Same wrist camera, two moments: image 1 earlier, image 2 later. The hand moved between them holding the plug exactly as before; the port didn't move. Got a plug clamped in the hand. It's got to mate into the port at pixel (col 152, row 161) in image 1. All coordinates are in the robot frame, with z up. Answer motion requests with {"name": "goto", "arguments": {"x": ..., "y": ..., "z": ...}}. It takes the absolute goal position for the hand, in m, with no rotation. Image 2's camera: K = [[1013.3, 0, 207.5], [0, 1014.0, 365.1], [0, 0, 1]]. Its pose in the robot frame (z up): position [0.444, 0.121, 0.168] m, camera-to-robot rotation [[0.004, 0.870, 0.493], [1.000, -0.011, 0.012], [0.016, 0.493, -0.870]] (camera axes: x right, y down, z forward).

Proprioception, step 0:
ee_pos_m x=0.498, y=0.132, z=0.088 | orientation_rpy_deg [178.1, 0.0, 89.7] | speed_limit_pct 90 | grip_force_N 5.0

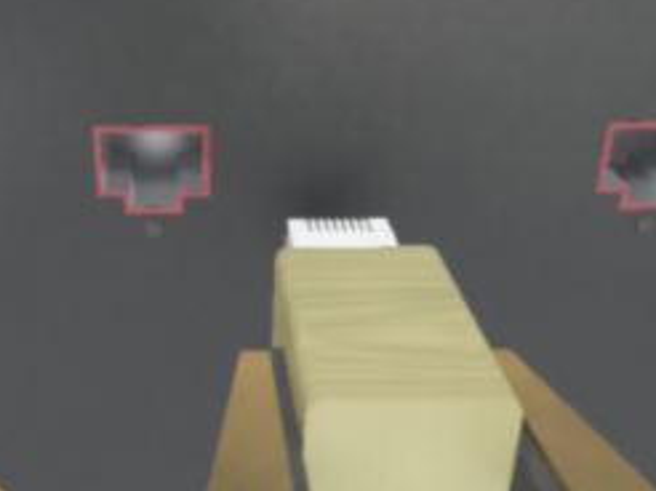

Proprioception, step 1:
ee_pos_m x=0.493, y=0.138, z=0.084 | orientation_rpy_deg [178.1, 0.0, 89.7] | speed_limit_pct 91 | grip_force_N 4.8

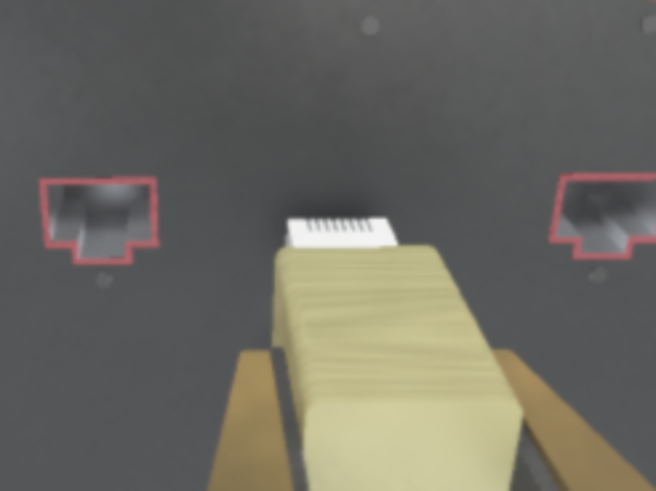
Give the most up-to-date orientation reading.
[178.1, 0.0, 89.7]

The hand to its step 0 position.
{"name": "goto", "arguments": {"x": 0.498, "y": 0.132, "z": 0.088}}
